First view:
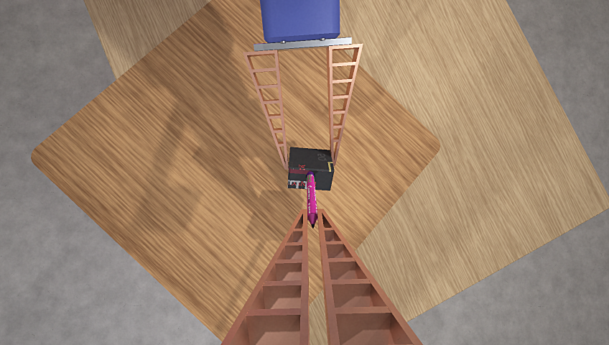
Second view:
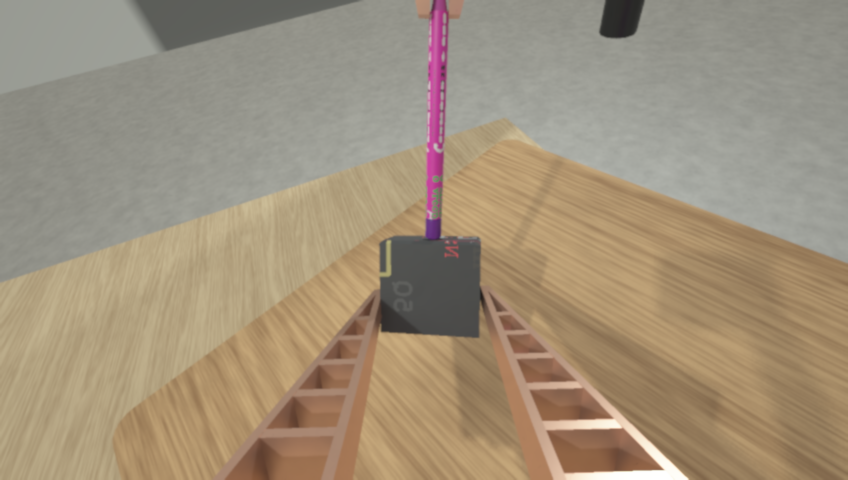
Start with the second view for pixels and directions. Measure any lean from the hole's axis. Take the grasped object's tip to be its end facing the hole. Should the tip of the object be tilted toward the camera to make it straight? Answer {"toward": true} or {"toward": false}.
{"toward": true}
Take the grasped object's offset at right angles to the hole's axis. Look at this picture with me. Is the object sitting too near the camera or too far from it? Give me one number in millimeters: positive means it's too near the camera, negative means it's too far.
+2.7 mm
